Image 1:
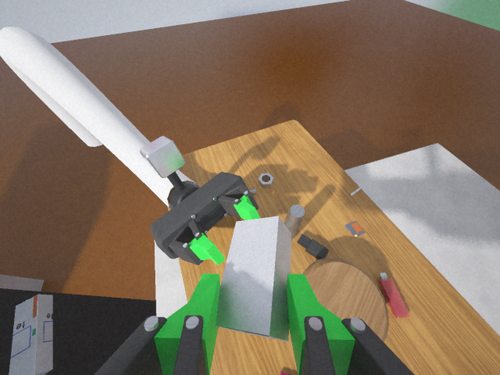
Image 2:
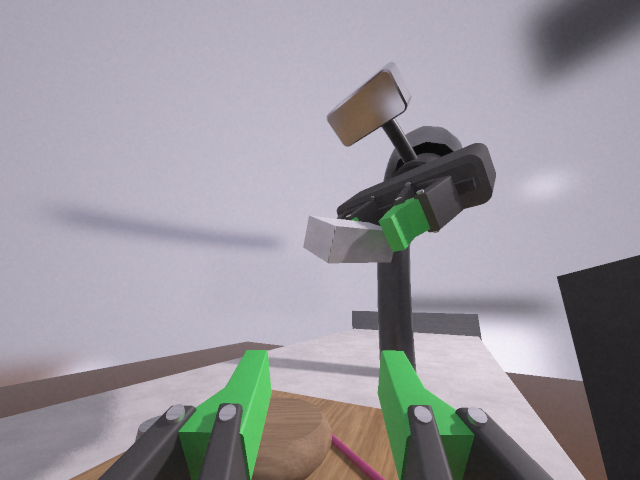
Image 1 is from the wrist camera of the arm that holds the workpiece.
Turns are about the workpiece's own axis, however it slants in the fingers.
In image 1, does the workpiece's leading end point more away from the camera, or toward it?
away
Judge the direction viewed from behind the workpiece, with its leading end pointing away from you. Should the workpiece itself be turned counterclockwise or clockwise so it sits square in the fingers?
clockwise
